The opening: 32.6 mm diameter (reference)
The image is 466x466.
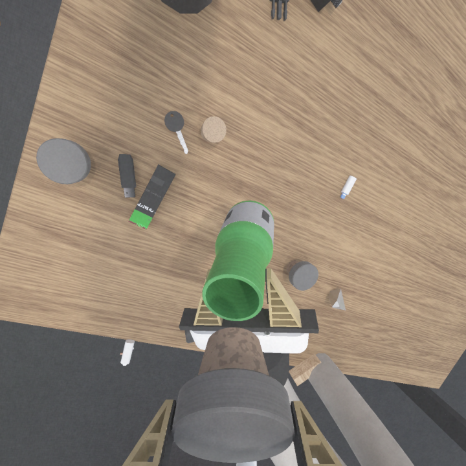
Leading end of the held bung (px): x=233, y=344
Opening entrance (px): x=232, y=299
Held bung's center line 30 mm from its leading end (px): x=233, y=415
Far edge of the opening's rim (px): x=228, y=317
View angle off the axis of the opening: 45.1°
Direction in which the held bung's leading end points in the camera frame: [0.01, -0.51, 0.86]
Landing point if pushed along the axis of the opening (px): x=241, y=302
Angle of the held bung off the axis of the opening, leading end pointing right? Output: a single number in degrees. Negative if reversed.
-9.0
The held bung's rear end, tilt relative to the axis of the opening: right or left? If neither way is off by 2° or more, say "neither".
Right
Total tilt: 9.0°
